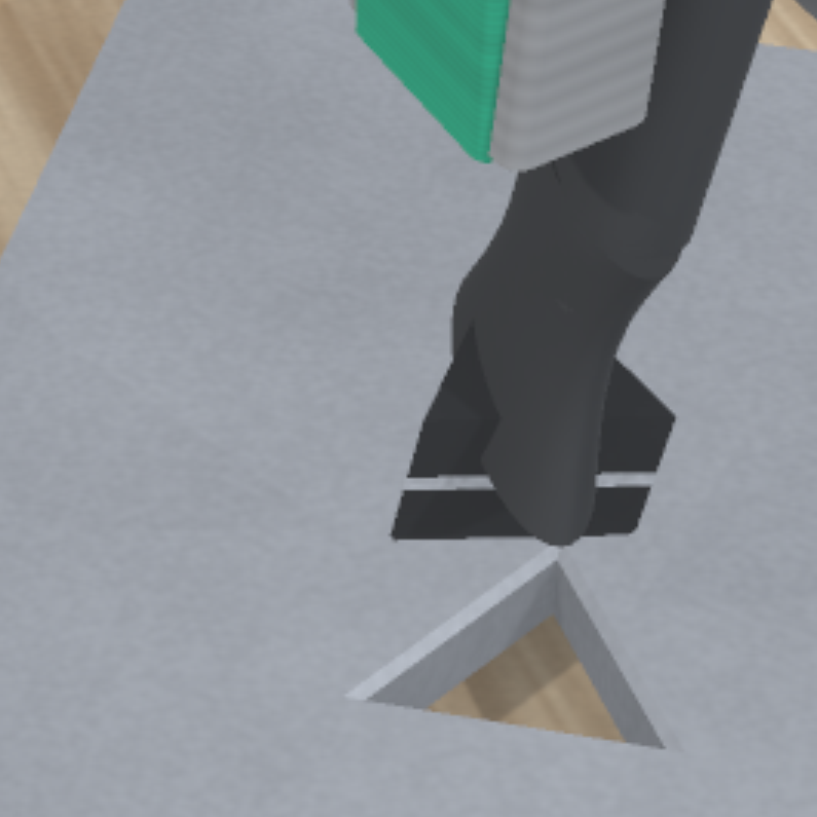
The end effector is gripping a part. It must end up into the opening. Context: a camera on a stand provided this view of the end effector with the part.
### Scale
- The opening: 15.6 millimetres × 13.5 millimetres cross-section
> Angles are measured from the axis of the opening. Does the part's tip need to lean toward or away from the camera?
It needs to lean toward the camera.
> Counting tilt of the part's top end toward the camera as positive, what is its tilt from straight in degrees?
10°
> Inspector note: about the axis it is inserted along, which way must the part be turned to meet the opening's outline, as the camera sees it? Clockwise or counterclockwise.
clockwise
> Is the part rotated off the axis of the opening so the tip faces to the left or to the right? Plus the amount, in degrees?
9 degrees left
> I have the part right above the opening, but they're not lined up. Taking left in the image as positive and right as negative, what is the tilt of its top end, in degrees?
-9°
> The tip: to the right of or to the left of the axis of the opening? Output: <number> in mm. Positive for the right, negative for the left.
-2
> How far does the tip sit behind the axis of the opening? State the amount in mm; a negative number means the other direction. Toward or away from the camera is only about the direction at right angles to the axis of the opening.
0
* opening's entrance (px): (529, 659)
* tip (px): (497, 483)
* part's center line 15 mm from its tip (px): (560, 281)
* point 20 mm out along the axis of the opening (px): (550, 349)
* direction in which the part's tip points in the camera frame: [-0.16, 0.69, 0.70]
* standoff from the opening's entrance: 11 mm
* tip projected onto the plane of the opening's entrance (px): (486, 655)
